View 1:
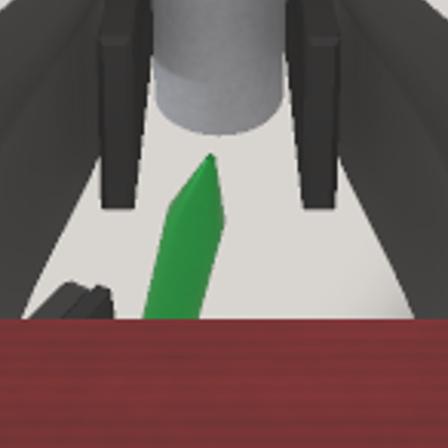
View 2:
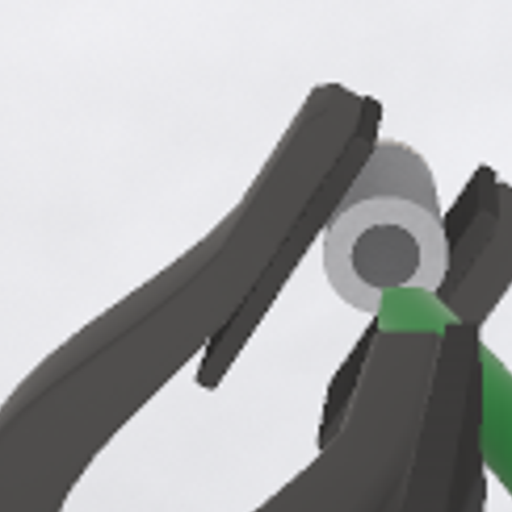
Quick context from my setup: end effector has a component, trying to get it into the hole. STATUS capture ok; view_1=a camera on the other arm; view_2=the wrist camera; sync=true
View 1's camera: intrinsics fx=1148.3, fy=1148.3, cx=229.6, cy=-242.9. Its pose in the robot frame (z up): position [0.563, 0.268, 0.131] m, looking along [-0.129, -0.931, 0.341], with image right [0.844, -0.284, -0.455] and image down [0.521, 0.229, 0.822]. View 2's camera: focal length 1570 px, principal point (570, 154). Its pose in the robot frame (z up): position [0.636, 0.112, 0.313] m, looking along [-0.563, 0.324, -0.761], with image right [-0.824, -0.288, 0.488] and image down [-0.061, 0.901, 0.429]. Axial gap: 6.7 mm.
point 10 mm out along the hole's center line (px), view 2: (387, 287)
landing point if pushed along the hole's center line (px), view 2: (385, 270)
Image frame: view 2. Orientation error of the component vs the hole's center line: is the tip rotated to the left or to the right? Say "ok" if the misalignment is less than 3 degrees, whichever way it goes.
left
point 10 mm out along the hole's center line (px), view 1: (218, 174)
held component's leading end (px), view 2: (386, 291)
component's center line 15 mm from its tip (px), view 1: (186, 256)
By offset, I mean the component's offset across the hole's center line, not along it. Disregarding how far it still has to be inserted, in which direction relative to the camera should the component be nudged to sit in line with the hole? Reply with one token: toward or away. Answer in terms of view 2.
toward
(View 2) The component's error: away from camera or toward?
Away from the camera.
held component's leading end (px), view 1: (211, 157)
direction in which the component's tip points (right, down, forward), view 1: [0.18, -0.84, -0.51]
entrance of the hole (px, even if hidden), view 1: (218, 91)
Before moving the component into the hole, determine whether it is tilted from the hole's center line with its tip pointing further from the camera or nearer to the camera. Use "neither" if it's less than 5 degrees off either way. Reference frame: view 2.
neither
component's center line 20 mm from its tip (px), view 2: (444, 356)
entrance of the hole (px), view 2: (385, 256)
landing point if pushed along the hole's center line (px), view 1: (211, 100)
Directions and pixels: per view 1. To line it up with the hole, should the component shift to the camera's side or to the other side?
the other side
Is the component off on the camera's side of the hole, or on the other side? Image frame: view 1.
the camera's side
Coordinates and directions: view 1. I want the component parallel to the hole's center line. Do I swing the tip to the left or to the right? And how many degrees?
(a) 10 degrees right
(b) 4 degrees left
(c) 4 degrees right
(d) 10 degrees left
d
